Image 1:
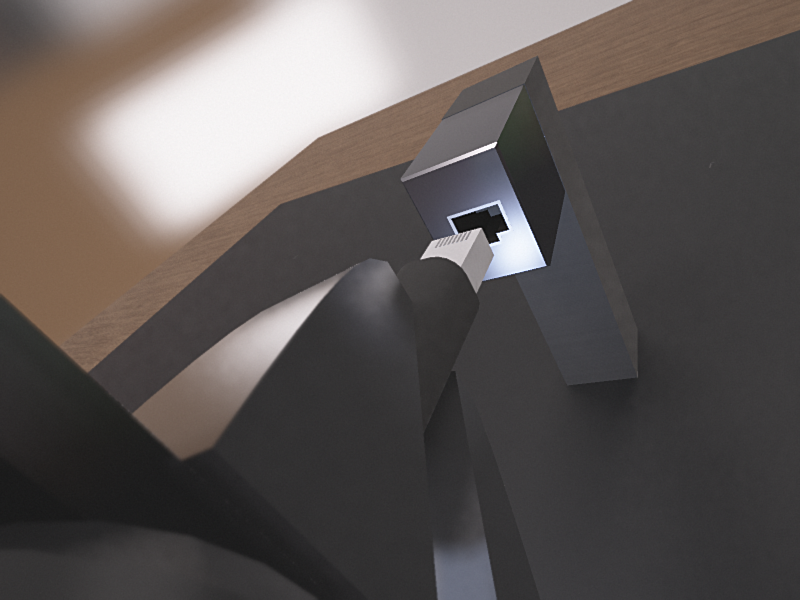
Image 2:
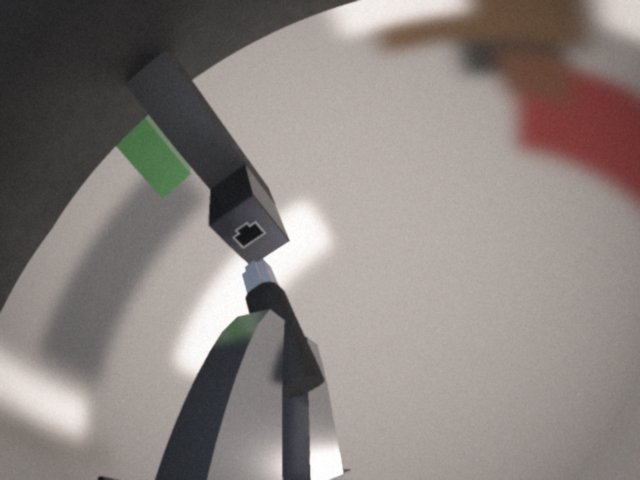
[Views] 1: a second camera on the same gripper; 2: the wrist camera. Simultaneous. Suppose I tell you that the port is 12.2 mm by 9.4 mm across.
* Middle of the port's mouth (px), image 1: (479, 224)
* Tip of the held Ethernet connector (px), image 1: (462, 247)
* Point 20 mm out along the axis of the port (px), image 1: (459, 272)
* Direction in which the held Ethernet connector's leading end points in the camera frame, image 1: [0.38, -0.60, 0.71]
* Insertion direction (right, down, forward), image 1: [0.32, -0.61, 0.72]
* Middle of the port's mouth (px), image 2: (249, 235)
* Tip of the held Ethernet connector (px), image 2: (256, 270)
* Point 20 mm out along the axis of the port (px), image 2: (255, 263)
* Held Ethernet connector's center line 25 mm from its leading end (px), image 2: (272, 315)
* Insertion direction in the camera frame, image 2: [-0.34, -0.58, 0.74]
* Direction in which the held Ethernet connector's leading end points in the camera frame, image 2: [-0.40, -0.57, 0.72]
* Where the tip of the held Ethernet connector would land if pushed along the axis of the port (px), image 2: (250, 244)
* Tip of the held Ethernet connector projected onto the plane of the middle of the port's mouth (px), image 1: (481, 204)

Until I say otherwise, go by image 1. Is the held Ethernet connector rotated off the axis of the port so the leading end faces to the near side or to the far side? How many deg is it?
1° to the near side

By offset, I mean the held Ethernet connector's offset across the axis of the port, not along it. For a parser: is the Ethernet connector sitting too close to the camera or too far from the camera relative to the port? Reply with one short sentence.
It is too close to the camera.

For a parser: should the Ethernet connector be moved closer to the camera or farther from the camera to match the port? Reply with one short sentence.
It should be moved farther from the camera.

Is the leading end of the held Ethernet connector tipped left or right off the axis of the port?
Right
